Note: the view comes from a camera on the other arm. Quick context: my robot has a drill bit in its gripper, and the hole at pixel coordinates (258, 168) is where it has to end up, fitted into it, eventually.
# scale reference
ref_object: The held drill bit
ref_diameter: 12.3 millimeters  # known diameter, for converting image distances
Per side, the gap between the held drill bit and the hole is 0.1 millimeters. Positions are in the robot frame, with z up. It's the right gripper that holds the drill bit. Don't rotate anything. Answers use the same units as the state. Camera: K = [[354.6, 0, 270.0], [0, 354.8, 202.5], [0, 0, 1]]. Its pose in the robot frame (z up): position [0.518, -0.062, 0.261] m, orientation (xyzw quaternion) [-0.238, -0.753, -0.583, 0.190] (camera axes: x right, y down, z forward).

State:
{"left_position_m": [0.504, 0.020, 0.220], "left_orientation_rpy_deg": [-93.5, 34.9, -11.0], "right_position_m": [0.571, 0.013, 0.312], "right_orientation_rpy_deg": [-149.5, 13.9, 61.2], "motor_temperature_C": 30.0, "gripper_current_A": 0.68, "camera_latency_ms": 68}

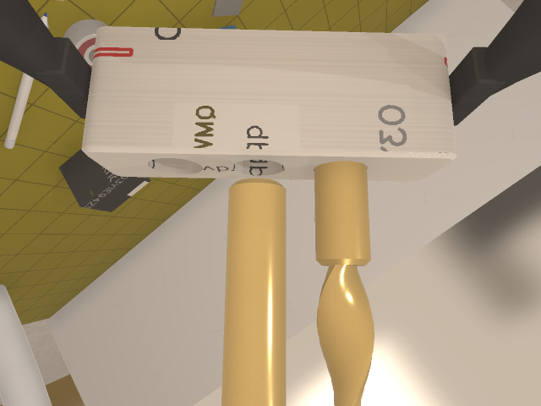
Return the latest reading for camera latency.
68 ms
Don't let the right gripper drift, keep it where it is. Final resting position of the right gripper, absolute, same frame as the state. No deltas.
[0.571, 0.013, 0.312]
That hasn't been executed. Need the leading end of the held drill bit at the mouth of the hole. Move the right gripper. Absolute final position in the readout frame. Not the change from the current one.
[0.569, 0.020, 0.307]
